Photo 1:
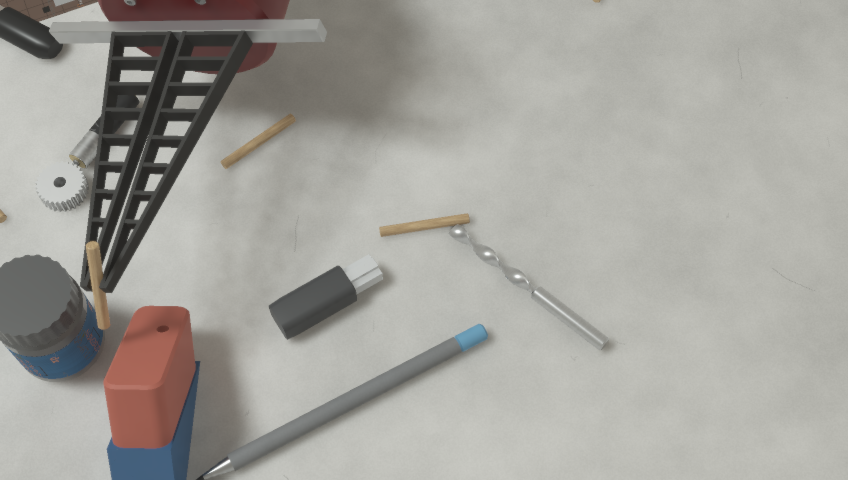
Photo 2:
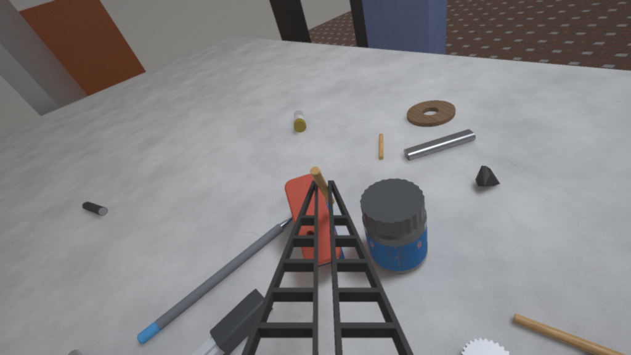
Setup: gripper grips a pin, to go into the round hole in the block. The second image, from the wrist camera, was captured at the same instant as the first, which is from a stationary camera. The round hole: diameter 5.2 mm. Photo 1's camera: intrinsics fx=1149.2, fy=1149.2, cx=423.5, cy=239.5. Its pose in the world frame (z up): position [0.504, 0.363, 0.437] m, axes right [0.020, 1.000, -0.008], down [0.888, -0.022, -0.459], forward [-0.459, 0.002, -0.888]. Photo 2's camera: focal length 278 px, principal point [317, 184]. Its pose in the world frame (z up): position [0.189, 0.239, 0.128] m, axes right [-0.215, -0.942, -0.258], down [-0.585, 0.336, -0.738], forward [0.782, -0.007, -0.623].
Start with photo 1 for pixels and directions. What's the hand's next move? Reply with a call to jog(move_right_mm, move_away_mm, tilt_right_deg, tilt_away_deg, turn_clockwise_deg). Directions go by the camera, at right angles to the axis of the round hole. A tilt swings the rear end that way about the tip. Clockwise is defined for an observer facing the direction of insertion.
jog(23.0, 7.5, -1, 11, 0)
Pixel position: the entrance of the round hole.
[162, 328]
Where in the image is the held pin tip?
[104, 325]
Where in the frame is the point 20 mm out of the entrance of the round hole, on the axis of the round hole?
[157, 288]
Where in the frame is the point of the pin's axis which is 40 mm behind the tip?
[93, 250]
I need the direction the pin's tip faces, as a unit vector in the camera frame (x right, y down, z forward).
[-0.07, 0.77, 0.63]
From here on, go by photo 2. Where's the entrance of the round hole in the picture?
[310, 234]
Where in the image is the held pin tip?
[330, 201]
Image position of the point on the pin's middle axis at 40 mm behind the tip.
[315, 173]
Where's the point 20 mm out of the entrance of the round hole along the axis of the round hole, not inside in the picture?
[305, 230]
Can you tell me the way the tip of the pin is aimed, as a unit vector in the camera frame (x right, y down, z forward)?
[0.23, 0.42, 0.88]
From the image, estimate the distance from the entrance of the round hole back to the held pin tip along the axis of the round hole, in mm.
10.4 mm
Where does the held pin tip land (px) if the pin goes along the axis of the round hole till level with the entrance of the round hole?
[332, 205]
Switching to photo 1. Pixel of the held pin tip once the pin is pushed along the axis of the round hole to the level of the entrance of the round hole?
[107, 347]
